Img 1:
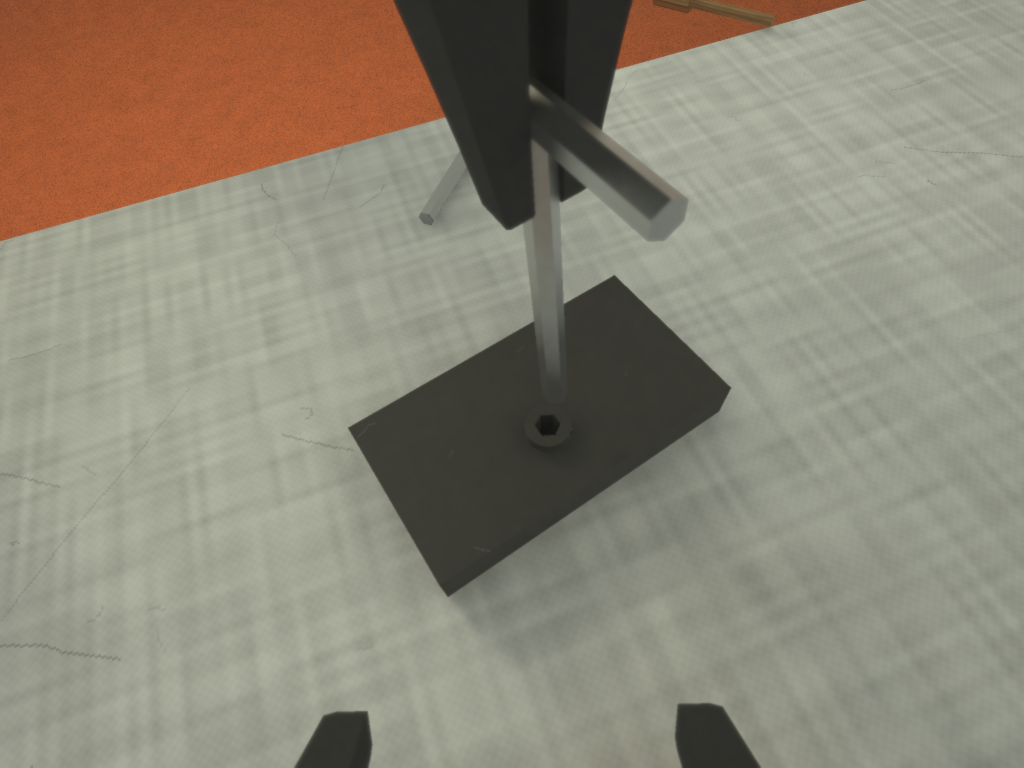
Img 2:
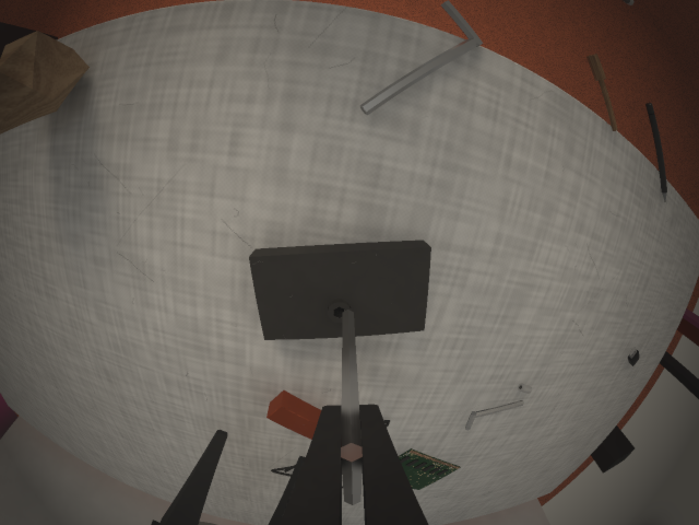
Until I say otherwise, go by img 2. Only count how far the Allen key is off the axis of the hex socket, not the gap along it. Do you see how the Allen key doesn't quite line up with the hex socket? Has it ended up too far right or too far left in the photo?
It's ended up too far right.

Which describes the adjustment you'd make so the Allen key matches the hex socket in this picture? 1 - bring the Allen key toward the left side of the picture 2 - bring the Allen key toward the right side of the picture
1

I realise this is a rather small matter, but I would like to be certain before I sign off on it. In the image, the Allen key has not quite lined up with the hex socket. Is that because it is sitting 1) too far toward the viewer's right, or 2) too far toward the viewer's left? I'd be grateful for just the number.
1

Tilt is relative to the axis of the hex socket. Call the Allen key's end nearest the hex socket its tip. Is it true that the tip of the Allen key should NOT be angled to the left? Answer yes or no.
no

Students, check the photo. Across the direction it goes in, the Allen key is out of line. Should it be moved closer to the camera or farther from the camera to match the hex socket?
Farther
